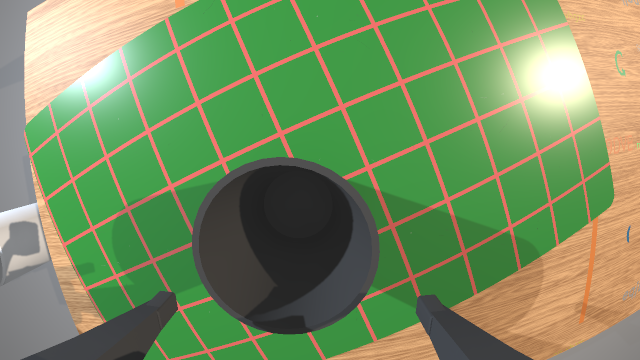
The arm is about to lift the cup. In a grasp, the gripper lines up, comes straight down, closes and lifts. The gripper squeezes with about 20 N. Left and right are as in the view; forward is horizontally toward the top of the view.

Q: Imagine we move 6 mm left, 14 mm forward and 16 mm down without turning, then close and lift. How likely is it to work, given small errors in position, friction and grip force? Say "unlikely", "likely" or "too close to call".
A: unlikely

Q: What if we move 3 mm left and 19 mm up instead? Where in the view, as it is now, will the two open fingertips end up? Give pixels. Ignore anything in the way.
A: (151, 322) and (422, 329)

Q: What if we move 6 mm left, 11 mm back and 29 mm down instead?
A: (191, 293) and (386, 297)

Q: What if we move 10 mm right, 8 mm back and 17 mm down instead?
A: (213, 302) and (425, 301)

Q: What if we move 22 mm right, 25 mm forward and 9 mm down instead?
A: (225, 240) and (462, 237)

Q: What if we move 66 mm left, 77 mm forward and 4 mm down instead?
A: (52, 126) and (248, 111)

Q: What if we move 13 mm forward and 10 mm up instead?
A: (163, 283) and (428, 287)

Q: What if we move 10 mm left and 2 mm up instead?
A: (154, 301) and (393, 309)
